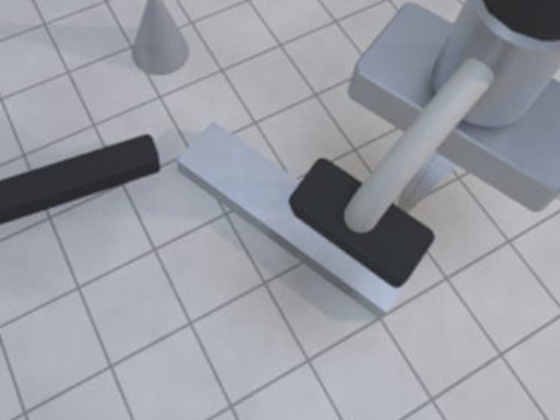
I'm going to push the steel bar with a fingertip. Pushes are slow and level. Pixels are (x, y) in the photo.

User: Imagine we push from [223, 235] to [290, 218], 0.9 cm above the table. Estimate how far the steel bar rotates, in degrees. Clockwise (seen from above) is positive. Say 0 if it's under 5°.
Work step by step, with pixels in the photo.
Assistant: In the photo, it goes mostly right.
The center of mass is at [291, 214].
The push's line passes through the center of mass.
Pushing right, through the center of mass, slides it with almost no turn.
Answer: 0
